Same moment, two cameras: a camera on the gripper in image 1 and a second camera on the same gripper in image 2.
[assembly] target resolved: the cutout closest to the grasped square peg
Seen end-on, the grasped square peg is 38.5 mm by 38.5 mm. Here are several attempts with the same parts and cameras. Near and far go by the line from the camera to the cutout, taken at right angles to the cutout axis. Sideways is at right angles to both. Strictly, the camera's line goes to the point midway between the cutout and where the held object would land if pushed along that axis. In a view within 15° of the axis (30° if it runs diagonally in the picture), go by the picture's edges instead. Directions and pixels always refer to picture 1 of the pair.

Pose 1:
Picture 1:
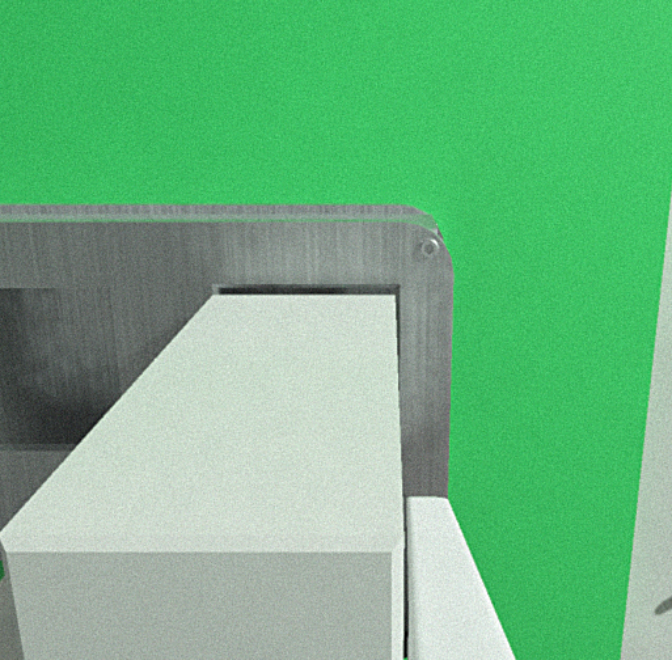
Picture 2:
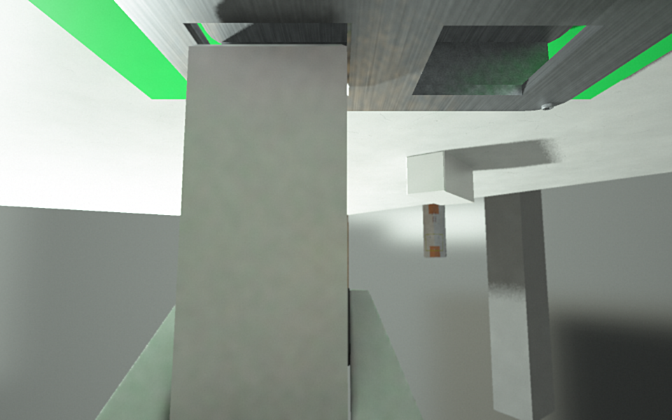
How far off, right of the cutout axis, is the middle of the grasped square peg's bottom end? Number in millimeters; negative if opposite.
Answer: 0.0
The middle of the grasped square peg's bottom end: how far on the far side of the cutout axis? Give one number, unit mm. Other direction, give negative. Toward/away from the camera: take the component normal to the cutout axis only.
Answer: 0.0
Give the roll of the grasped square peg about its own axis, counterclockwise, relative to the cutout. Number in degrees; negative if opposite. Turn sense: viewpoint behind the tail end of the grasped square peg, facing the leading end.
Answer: 0
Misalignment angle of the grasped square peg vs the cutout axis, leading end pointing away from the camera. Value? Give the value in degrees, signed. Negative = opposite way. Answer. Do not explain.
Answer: 0
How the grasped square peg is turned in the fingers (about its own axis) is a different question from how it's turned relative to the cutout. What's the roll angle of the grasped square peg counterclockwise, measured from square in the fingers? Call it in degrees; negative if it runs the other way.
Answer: 0
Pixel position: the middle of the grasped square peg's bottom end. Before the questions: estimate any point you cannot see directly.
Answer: [307, 378]
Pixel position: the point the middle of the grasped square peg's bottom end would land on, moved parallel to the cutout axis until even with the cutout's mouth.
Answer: [309, 372]

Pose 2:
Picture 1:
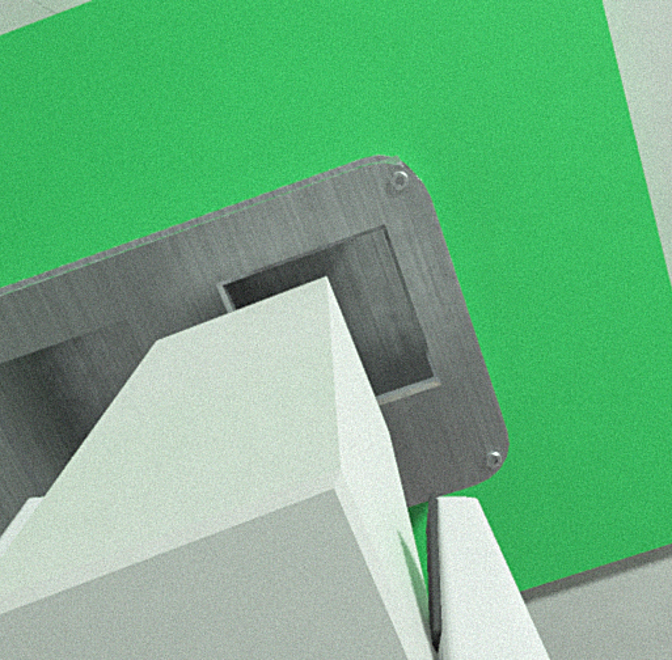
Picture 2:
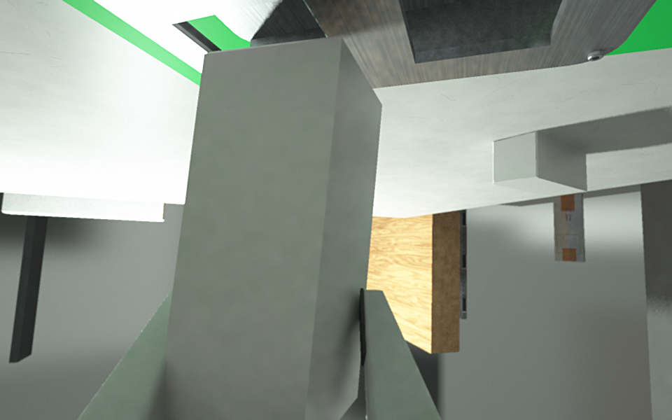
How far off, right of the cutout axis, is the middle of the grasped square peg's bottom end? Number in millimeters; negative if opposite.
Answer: -9.6
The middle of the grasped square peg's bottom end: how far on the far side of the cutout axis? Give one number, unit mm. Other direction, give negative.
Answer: 10.3
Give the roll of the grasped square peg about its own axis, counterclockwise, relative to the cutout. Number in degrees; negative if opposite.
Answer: 1
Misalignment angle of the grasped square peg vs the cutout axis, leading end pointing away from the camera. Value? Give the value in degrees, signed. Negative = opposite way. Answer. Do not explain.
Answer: 2
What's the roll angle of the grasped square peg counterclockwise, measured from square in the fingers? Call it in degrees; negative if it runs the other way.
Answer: 20
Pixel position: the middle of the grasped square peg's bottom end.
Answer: [276, 386]
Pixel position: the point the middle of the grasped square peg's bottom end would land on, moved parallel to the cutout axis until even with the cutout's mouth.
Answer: [282, 367]

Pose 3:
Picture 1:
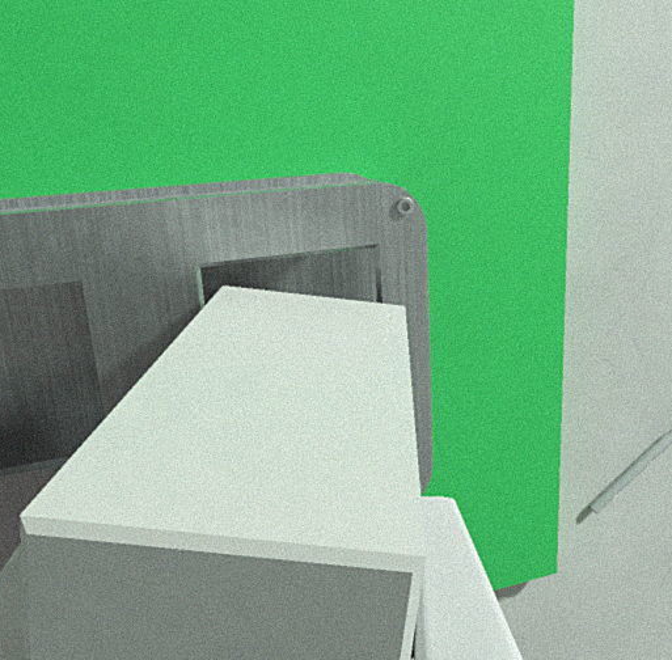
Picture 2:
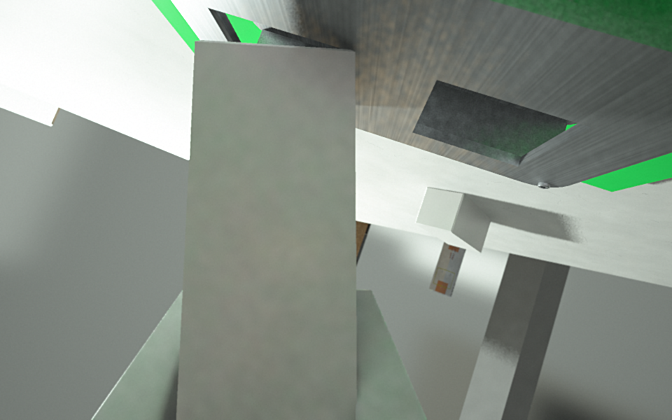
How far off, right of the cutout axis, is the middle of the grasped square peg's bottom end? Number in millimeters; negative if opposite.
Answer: 0.2
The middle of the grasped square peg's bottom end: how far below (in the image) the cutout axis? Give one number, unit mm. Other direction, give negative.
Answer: 6.4
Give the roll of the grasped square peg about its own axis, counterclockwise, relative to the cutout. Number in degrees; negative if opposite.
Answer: -9
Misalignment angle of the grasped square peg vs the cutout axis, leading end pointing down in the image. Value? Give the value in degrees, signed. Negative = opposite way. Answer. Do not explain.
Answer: 0
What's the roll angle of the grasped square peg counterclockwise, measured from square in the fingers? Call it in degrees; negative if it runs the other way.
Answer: -7
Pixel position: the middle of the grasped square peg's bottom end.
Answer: [307, 378]
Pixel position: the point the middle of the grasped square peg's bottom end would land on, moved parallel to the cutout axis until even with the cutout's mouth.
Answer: [300, 368]

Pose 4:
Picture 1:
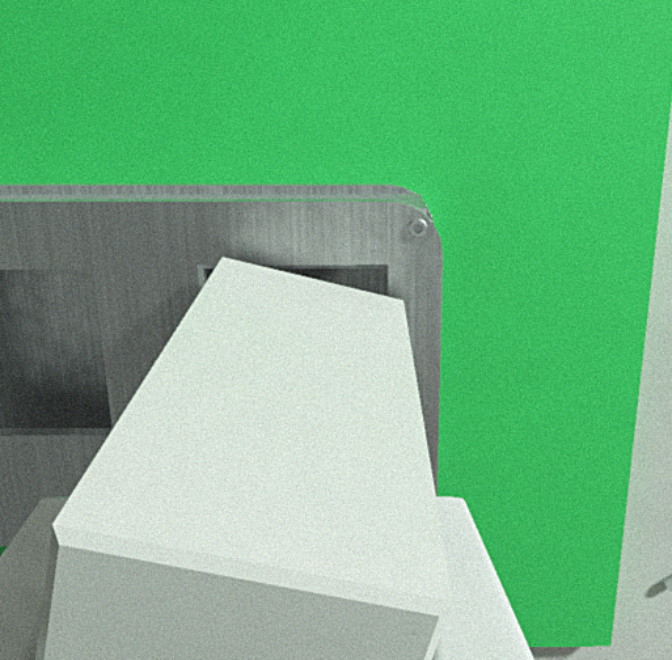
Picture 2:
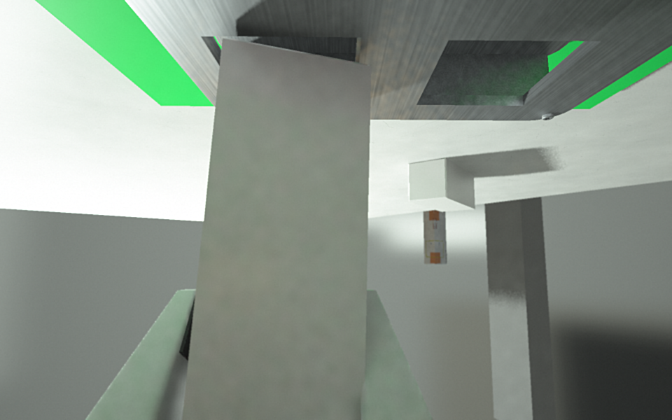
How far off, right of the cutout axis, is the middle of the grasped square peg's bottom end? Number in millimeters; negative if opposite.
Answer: 0.0
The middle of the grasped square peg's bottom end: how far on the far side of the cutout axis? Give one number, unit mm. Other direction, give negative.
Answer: 0.0
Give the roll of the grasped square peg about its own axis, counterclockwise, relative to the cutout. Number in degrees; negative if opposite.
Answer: -15
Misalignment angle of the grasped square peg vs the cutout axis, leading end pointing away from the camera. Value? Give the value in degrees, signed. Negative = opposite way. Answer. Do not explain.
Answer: -2
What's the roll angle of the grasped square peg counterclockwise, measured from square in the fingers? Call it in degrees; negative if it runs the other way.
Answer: -15
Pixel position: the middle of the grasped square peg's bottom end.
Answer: [294, 359]
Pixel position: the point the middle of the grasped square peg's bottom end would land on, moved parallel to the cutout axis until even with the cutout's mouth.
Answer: [296, 354]

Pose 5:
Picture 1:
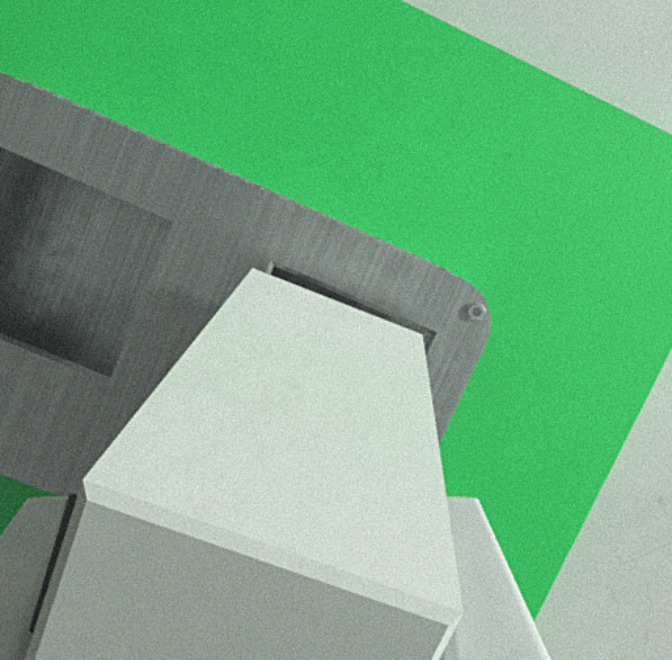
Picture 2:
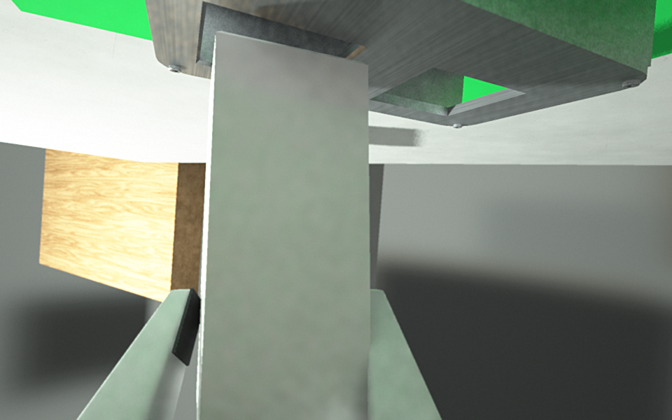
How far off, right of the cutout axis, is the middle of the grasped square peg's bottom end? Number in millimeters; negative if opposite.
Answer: -2.5
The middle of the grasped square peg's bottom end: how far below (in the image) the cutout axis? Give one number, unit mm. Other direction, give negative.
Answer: -1.3
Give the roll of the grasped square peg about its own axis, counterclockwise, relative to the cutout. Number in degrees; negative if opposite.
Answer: 2
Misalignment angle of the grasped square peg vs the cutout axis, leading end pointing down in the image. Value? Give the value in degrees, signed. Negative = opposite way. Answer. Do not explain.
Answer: -7
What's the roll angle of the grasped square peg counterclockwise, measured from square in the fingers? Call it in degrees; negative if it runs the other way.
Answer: -22
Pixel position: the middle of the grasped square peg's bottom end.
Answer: [307, 378]
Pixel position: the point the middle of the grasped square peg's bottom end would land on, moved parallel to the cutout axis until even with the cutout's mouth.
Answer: [308, 372]

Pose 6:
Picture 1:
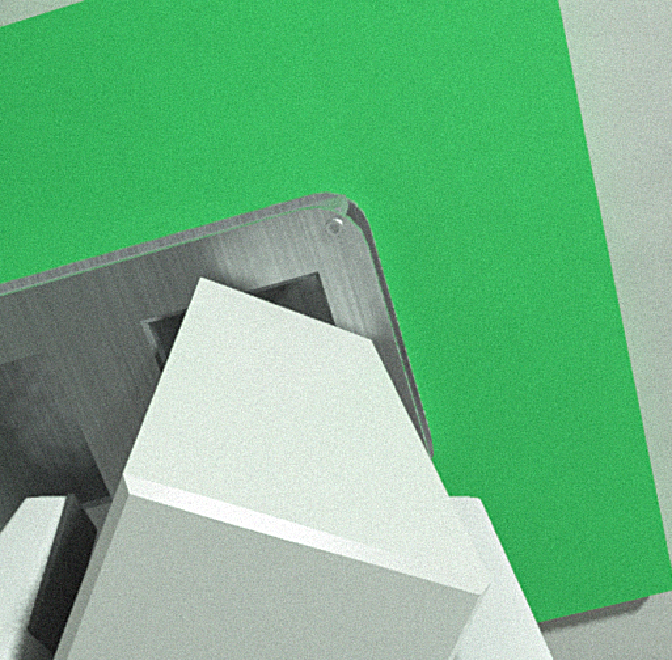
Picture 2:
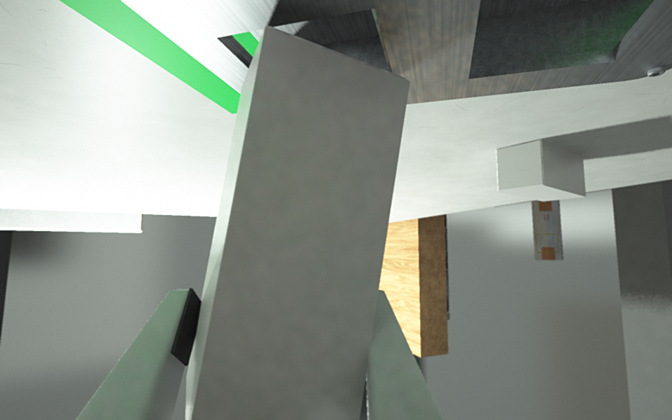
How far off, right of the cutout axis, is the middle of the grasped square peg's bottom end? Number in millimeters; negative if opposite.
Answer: 0.1
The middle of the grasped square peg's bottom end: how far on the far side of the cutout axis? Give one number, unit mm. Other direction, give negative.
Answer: 0.0
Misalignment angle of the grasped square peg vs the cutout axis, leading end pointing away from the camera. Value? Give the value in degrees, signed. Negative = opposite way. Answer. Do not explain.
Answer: 5
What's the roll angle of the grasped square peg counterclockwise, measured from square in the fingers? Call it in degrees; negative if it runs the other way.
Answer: -23
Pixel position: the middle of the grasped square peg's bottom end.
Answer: [256, 387]
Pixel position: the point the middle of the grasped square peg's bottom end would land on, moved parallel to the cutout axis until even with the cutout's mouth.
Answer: [259, 381]
